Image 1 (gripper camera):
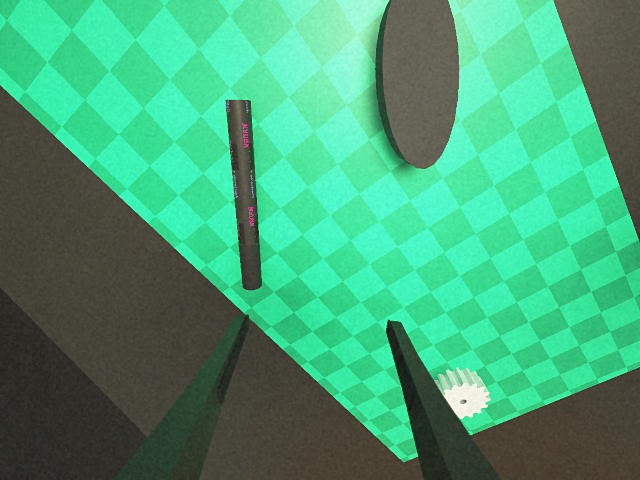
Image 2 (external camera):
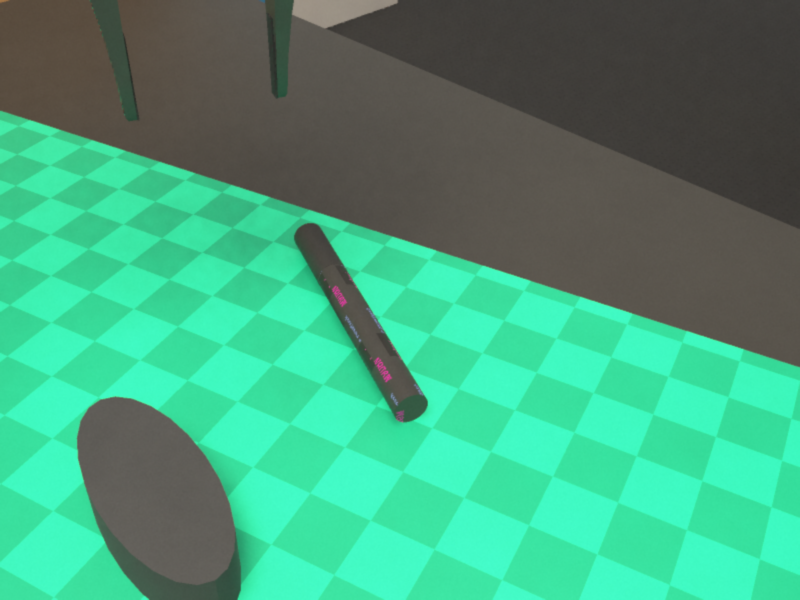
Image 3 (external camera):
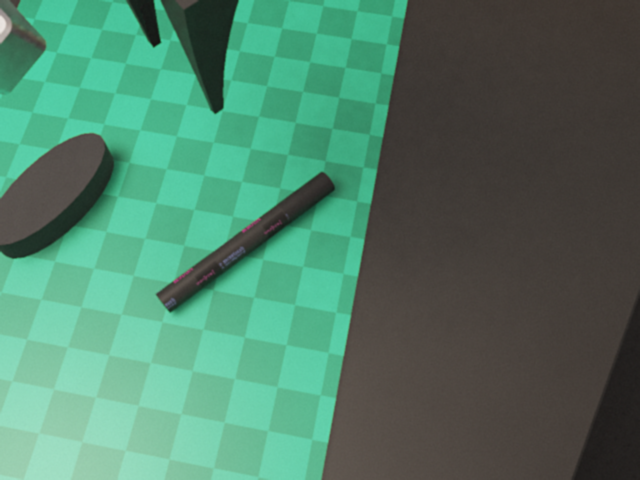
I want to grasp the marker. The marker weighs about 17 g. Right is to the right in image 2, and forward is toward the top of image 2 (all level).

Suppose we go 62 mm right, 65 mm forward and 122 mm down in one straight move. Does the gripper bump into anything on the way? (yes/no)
yes
